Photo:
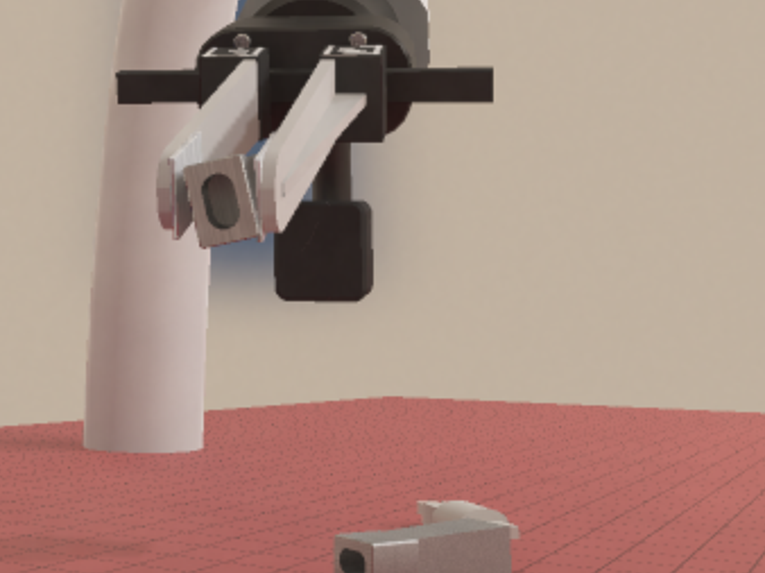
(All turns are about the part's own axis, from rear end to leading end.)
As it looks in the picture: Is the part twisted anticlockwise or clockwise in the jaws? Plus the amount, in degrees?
13.2 degrees anticlockwise
